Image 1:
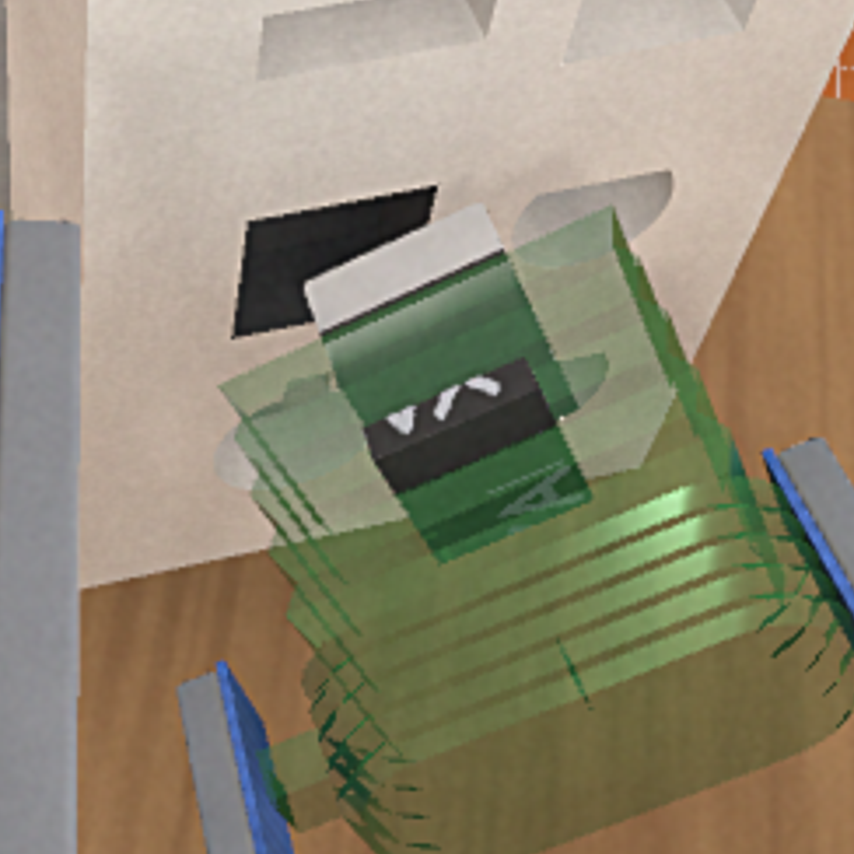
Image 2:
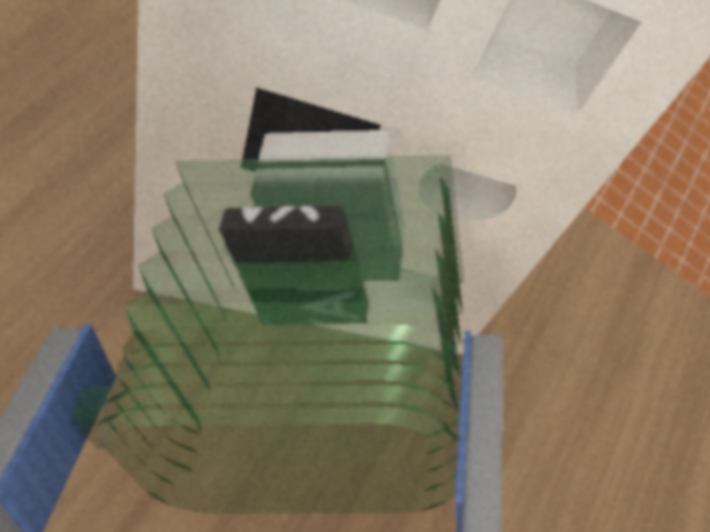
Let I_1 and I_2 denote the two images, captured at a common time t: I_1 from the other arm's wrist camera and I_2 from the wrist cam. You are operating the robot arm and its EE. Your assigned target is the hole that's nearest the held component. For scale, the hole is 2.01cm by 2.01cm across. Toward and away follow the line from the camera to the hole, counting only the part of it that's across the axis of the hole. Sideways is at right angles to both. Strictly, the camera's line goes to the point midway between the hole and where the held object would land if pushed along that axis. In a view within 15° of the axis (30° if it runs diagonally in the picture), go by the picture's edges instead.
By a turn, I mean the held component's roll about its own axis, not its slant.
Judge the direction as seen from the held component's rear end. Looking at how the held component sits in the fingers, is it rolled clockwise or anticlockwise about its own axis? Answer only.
Anticlockwise
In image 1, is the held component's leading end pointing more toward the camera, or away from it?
Away
